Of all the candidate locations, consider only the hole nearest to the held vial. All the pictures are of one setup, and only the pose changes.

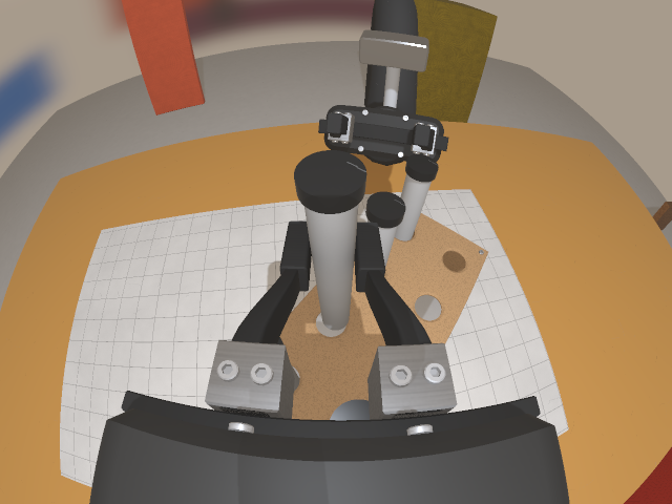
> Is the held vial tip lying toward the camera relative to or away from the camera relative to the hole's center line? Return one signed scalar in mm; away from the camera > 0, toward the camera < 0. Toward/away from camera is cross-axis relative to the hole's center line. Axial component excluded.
2.3
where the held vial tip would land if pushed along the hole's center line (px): (335, 318)
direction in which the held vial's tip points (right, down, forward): [0.01, 0.54, 0.84]

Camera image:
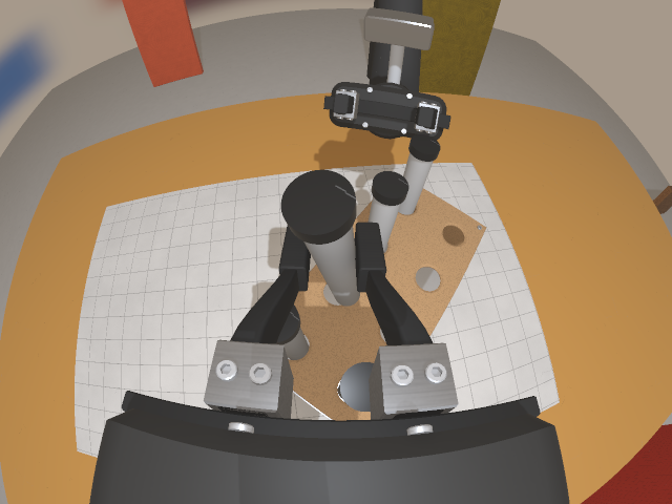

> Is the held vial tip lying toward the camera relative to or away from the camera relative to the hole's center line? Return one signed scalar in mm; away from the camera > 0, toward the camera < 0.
-2.8
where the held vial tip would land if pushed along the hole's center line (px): (346, 296)
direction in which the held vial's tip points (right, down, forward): [0.10, 0.35, 0.93]

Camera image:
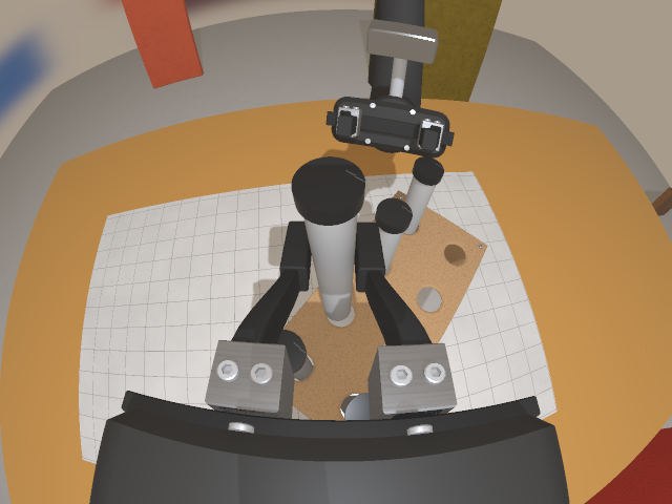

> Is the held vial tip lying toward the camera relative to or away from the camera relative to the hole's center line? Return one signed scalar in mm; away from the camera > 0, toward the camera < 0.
-1.5
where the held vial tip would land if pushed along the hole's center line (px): (337, 314)
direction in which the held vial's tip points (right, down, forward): [0.03, 0.47, 0.88]

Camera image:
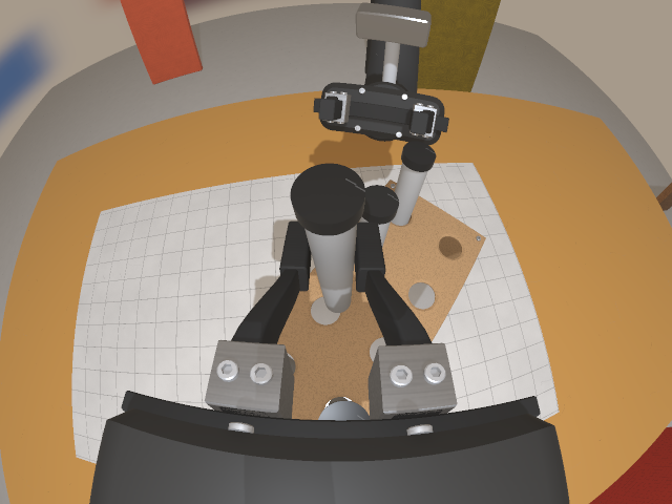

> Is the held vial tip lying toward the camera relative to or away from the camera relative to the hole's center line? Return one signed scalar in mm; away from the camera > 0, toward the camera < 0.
5.7
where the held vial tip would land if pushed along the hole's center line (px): (337, 300)
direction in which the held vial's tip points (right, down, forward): [0.03, 0.40, 0.91]

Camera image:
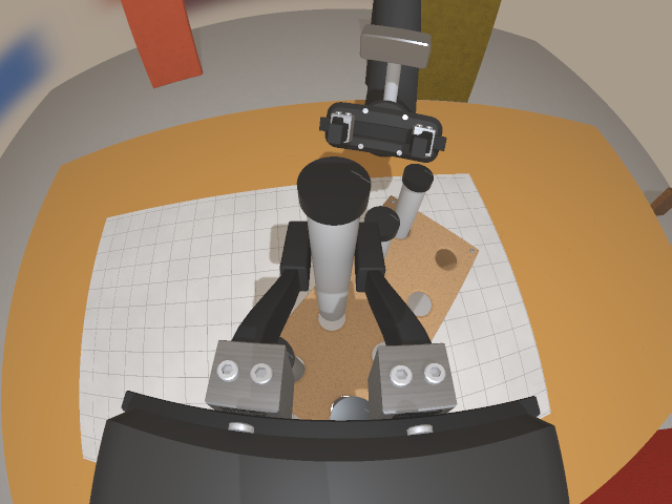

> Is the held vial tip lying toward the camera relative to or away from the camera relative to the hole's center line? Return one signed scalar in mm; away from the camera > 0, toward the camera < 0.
0.0
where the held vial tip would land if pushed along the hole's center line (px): (331, 316)
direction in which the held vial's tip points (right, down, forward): [-0.02, 0.47, 0.88]
